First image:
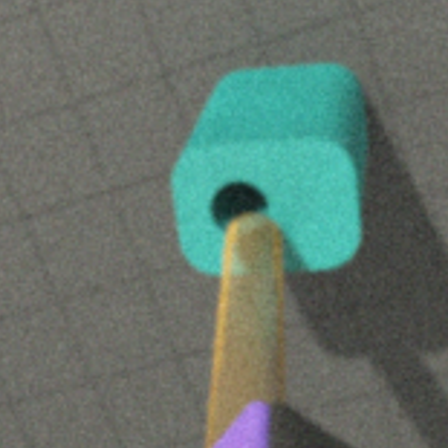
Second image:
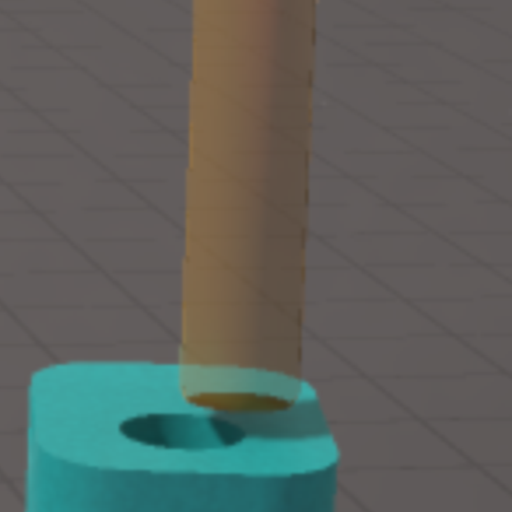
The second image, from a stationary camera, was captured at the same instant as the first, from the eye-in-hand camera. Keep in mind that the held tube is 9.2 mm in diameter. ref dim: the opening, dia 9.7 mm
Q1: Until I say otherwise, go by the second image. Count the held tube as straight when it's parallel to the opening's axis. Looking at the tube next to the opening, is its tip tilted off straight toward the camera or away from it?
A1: Its tip is tilted off toward the camera.
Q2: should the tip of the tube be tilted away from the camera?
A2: yes
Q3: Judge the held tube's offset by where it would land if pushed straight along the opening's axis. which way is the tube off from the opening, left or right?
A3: right
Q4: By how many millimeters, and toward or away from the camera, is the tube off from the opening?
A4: 2.4 mm away from the camera.
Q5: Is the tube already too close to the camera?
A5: No
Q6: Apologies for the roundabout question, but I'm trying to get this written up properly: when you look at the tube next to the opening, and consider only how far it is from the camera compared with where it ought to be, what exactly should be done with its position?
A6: Move it closer to the camera
